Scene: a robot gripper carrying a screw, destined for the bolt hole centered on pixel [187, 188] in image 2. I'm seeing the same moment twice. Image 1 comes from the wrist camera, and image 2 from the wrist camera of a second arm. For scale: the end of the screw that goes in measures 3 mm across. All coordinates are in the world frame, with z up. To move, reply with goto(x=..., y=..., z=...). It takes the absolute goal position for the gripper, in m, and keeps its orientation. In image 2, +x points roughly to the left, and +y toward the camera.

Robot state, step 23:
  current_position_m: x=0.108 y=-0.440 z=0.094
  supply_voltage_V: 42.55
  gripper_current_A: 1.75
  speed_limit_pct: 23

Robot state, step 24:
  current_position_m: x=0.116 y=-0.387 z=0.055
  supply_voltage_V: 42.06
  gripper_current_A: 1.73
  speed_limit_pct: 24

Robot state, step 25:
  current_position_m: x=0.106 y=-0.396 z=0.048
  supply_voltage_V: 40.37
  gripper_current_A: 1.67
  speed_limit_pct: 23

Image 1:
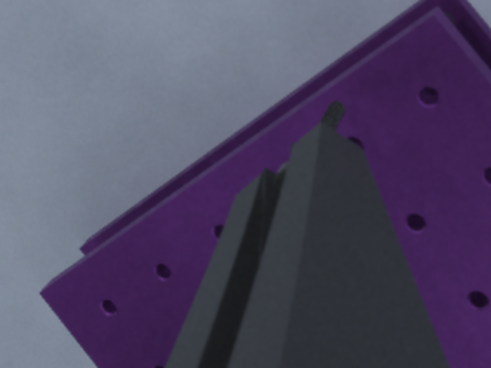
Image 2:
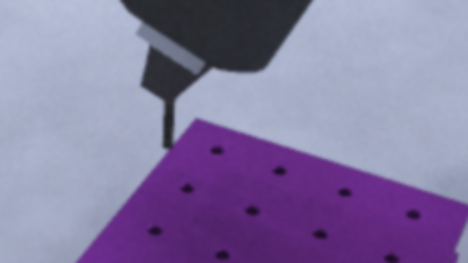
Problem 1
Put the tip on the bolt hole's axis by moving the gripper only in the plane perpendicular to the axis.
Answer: goto(x=0.100, y=-0.387, z=0.048)
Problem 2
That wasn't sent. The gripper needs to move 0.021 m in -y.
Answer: goto(x=0.106, y=-0.417, z=0.048)
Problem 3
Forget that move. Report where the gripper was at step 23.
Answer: x=0.108 y=-0.440 z=0.094
